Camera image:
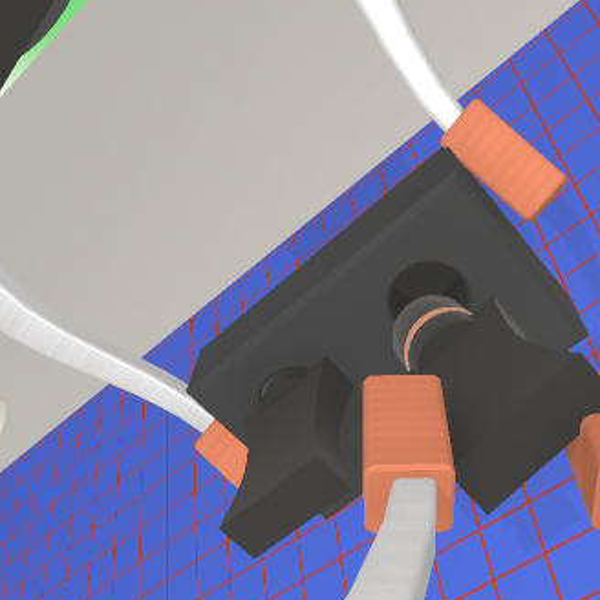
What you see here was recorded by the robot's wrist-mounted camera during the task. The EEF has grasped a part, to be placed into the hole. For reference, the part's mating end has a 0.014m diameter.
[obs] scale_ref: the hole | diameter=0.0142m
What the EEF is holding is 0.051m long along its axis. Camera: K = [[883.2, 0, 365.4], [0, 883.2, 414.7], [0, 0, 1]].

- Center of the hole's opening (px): (429, 301)
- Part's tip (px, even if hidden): (429, 333)
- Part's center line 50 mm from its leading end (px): (531, 433)
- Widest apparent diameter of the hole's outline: 81 px
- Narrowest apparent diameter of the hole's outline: 74 px
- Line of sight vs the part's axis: 20 degrees
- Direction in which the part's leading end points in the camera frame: [-0.17, -0.33, 0.93]
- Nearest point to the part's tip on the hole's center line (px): (431, 314)
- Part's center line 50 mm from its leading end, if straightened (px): (456, 507)
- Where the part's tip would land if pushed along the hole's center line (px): (427, 319)

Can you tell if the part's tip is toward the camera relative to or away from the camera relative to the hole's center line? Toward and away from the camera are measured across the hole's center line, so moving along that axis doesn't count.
Away

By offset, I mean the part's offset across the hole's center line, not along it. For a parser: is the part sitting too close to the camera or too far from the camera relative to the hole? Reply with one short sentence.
It is too far from the camera.

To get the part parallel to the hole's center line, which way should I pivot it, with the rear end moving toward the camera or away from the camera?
Away

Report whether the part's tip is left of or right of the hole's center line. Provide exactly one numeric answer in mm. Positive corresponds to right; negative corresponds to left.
-0.8

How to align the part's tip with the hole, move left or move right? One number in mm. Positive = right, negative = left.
0.8

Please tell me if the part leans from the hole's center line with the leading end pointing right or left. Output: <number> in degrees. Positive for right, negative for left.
-12
